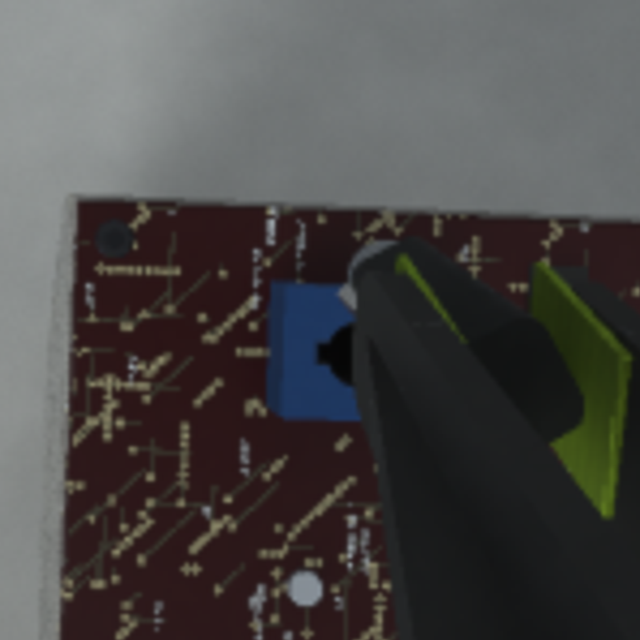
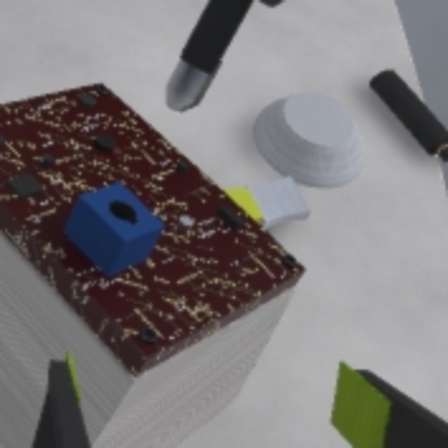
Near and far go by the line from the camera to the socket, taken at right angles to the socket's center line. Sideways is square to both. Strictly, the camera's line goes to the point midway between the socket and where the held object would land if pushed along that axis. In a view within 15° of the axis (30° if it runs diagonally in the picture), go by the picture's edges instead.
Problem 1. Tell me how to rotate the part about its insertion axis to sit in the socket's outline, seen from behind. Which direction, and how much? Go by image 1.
Clockwise, 32 degrees
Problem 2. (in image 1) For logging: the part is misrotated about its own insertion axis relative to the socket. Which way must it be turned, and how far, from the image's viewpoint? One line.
clockwise 32 degrees
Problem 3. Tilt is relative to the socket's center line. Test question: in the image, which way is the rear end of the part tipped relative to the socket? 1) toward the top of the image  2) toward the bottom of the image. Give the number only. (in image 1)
2
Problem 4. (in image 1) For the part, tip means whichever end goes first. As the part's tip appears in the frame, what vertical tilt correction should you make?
Tip tilted down
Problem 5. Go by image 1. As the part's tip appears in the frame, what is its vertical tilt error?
Tip tilted up
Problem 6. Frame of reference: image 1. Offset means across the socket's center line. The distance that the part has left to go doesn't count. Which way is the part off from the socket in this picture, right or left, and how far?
Left, 7 mm
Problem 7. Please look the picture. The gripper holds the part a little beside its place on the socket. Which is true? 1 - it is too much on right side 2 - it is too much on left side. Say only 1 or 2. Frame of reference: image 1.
2
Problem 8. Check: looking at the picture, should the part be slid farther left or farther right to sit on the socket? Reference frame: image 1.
Farther right
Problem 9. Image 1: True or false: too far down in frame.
False
